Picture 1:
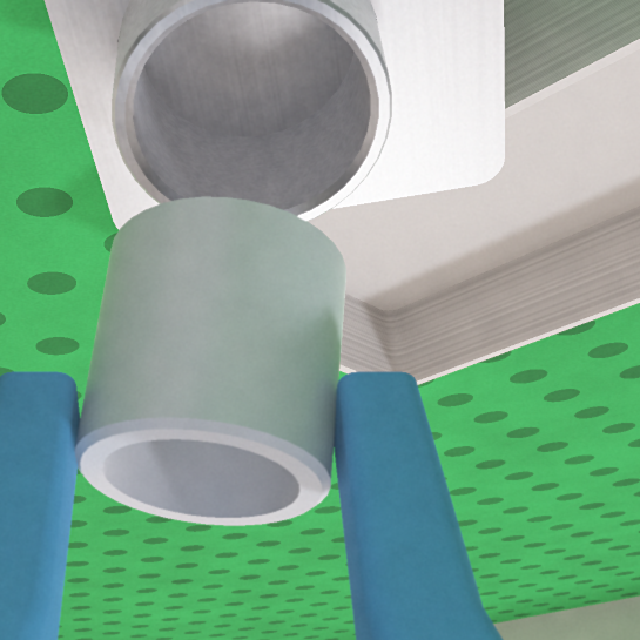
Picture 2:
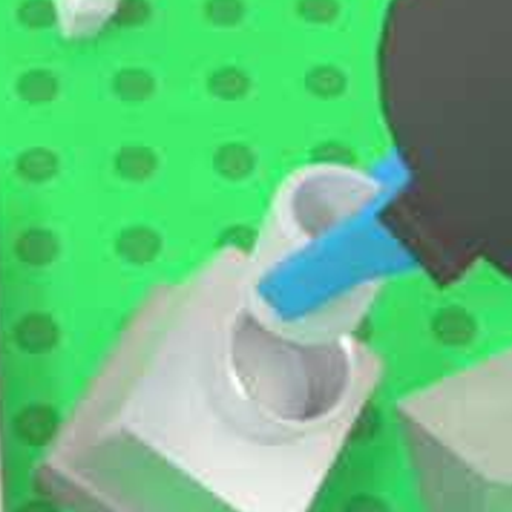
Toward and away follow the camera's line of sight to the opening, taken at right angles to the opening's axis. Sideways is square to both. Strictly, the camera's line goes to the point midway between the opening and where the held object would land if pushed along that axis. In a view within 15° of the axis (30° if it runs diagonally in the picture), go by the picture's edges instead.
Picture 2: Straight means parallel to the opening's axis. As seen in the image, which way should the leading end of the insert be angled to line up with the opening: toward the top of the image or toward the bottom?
top
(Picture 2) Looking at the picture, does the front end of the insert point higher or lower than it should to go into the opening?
lower
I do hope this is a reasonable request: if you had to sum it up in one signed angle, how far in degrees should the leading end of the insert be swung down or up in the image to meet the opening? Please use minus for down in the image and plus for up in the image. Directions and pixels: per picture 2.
+20°
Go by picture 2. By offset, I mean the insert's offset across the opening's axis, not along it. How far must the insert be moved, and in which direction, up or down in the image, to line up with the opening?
10.4 mm down
